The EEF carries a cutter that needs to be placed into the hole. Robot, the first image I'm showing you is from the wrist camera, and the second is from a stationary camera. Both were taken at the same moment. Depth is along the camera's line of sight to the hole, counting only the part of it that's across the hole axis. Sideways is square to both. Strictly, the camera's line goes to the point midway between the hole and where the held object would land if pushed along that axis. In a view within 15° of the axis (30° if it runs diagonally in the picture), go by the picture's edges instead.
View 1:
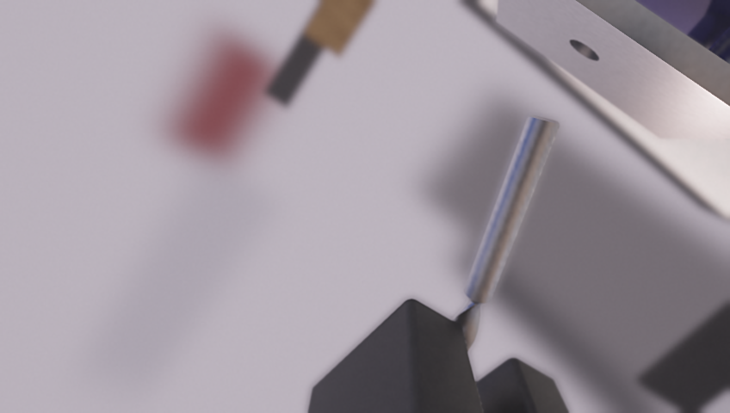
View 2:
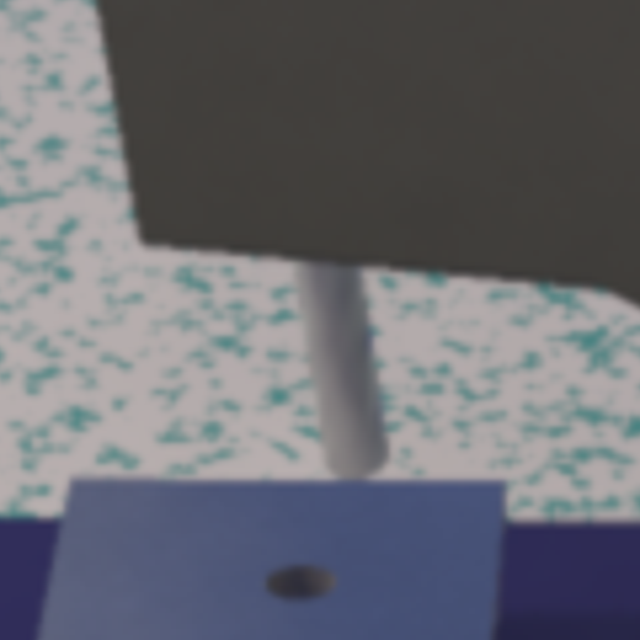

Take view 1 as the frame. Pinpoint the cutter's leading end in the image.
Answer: [545, 117]
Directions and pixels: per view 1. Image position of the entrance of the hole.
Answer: [584, 50]
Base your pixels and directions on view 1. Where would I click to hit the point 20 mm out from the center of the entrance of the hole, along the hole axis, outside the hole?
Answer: [470, 185]
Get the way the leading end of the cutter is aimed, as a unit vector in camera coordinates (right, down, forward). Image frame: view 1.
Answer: [0.25, -0.92, -0.28]
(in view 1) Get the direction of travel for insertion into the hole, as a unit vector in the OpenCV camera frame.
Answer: [0.58, -0.76, -0.29]
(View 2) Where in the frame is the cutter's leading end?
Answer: [357, 459]
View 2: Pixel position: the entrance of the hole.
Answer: [300, 582]
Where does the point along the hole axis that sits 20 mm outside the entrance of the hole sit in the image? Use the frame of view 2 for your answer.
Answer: [289, 265]
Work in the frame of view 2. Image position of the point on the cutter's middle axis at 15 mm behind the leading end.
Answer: [329, 277]
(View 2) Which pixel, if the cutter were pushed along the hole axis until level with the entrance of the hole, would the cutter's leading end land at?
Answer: [361, 594]
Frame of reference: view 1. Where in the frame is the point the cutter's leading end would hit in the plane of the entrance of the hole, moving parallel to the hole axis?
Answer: [602, 50]
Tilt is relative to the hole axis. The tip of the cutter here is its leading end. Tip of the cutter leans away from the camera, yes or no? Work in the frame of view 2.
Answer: Yes
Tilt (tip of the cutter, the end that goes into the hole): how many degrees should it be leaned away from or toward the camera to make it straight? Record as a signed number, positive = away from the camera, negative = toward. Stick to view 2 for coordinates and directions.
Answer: -20.4°
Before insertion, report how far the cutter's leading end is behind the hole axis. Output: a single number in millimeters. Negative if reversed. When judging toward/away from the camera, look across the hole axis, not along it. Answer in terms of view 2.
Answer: -1.6
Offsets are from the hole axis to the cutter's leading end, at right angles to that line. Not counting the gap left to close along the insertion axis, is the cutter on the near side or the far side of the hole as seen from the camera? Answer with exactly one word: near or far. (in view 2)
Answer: near
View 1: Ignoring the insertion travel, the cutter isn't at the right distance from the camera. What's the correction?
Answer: Move it farther from the camera.
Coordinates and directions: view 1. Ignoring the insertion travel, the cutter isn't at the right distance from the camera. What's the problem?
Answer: It's too close to the camera.
